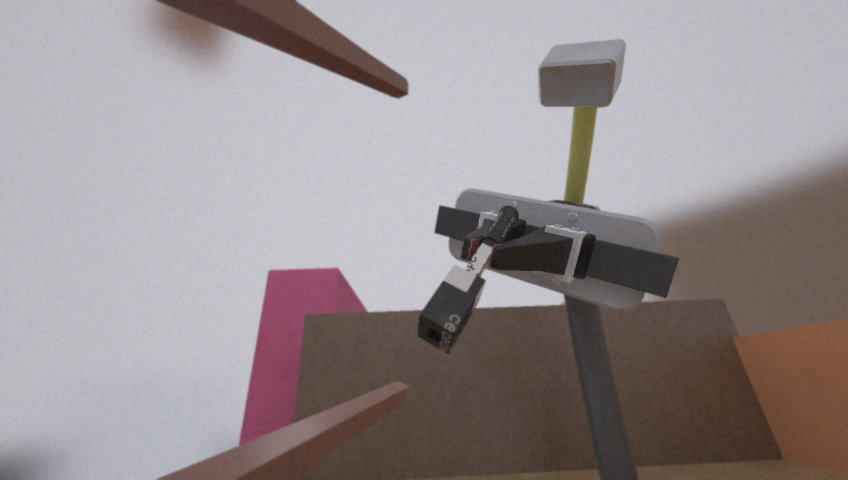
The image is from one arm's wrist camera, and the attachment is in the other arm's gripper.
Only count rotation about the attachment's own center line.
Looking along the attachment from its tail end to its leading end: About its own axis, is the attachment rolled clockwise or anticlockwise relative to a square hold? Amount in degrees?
anticlockwise, 17°
